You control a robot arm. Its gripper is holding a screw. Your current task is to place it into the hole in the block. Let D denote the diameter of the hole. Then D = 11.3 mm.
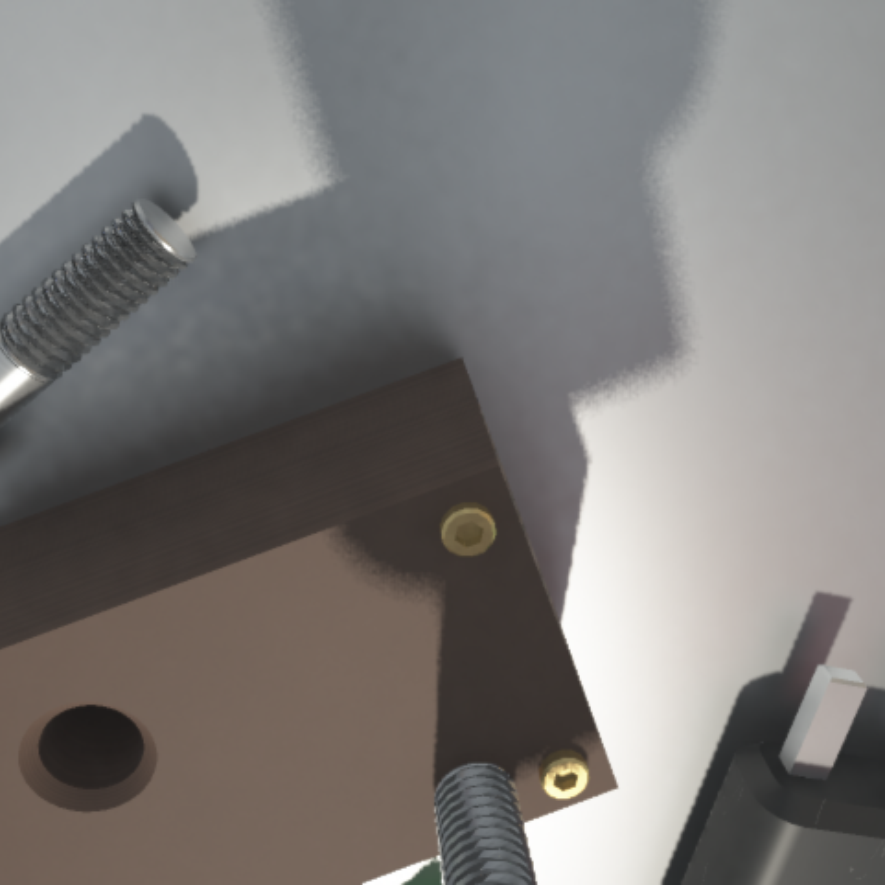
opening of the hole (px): (88, 757)
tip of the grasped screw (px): (475, 795)
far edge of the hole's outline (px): (88, 799)
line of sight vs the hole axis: 40 deg
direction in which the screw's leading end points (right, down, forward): [-0.12, -0.28, 0.95]
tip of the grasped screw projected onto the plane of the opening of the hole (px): (473, 788)

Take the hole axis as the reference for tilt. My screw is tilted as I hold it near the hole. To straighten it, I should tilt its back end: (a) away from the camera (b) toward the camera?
a

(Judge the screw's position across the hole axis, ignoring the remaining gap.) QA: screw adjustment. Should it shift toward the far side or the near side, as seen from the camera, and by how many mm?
Near side, 4.7 mm

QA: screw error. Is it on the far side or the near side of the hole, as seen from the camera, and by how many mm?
Far side, 4.7 mm

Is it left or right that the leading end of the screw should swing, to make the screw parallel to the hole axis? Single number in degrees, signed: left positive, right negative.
1
